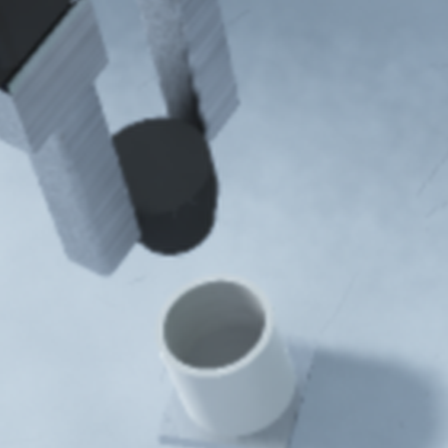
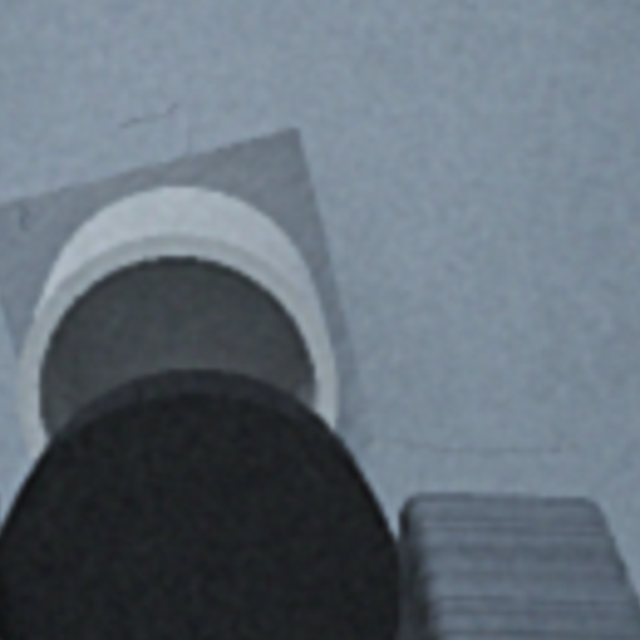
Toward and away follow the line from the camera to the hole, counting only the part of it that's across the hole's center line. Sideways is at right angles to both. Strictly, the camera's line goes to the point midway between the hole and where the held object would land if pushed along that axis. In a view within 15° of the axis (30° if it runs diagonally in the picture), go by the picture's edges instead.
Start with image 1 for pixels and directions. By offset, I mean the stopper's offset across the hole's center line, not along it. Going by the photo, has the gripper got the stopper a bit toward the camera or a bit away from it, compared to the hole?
A bit away from the camera, 2.3 mm.
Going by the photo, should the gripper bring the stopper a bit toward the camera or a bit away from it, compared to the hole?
A bit toward the camera, 2.3 mm.
